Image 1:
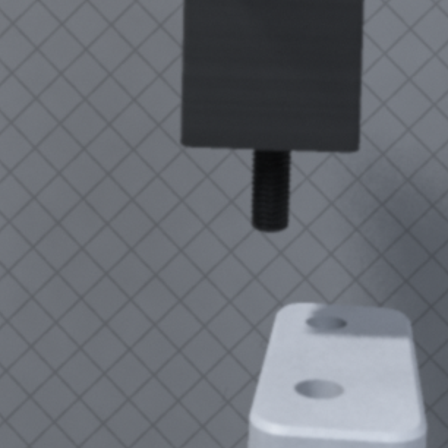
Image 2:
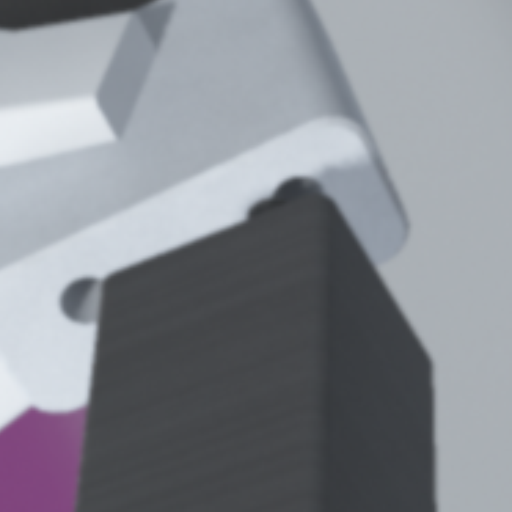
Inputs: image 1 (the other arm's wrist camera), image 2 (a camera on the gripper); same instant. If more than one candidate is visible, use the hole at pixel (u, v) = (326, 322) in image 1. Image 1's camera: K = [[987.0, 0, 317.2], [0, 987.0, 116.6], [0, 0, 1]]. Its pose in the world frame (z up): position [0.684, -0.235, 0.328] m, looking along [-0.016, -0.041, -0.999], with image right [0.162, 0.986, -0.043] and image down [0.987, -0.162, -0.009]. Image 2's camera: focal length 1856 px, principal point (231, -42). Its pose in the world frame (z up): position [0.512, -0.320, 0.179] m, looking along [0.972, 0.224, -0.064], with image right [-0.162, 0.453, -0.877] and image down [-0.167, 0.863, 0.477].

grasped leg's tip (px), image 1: (270, 225)
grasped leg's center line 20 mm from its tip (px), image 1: (273, 102)
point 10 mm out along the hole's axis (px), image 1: (329, 260)
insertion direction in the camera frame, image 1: [-0.05, 0.99, 0.12]
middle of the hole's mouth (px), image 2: (298, 200)
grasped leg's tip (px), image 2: (273, 218)
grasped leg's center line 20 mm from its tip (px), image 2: (267, 346)
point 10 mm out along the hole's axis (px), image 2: (314, 247)
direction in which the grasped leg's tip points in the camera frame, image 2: [0.05, -0.49, 0.87]
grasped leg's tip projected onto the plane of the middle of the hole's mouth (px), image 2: (250, 144)
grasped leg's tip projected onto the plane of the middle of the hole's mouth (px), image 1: (265, 322)
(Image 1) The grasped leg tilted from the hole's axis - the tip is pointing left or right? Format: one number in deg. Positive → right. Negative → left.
0
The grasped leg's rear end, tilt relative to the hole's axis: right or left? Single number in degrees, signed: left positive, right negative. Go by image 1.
0
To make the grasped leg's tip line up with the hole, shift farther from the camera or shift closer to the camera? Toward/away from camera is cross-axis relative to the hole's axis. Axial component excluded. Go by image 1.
farther
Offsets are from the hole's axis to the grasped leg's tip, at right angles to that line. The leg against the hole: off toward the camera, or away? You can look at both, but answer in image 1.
toward the camera
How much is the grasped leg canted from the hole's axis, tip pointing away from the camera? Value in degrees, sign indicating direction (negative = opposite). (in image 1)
12
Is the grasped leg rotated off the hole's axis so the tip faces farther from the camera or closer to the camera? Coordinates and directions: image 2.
closer
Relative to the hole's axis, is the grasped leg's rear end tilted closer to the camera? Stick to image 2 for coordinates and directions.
no
